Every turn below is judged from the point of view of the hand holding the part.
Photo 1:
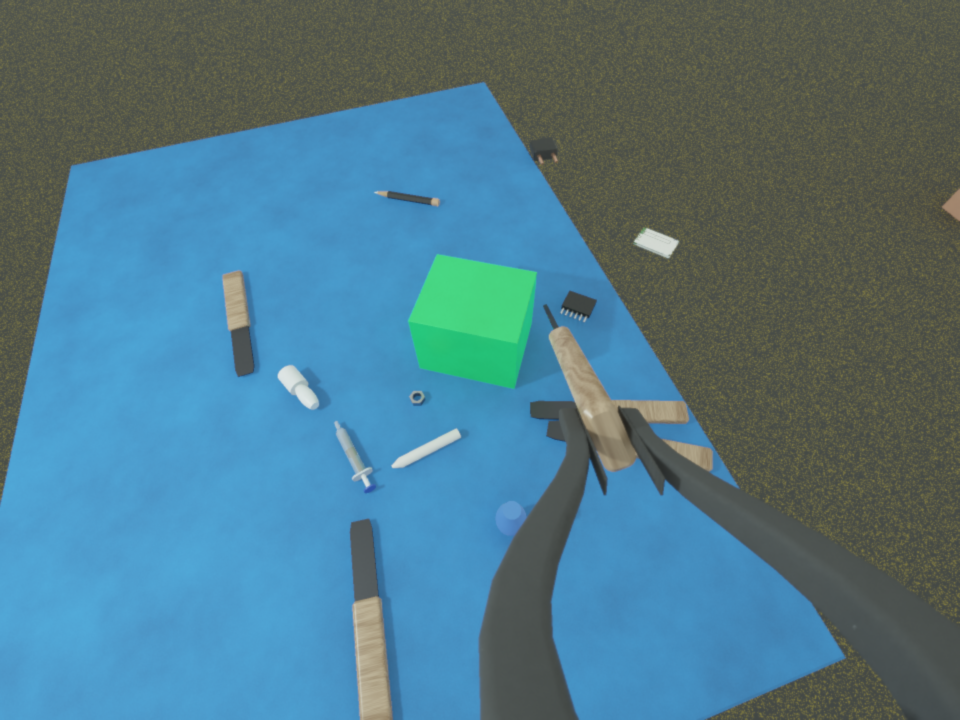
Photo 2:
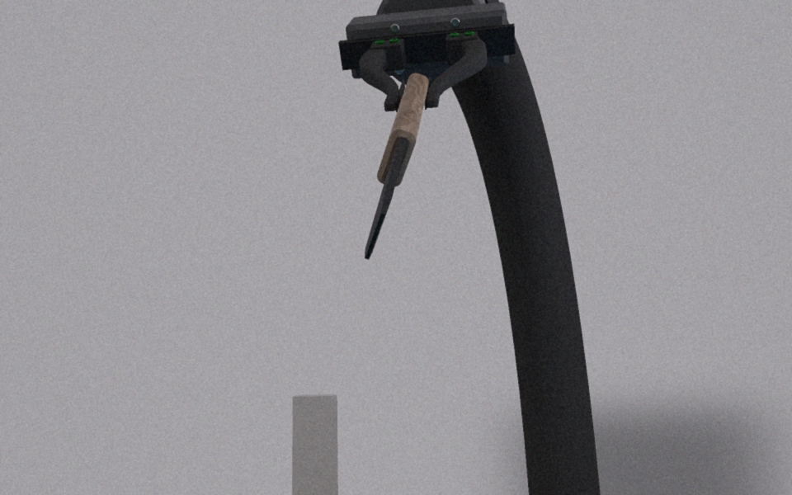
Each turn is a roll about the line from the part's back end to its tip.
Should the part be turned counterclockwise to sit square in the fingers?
No
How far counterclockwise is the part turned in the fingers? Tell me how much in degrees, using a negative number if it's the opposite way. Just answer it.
25
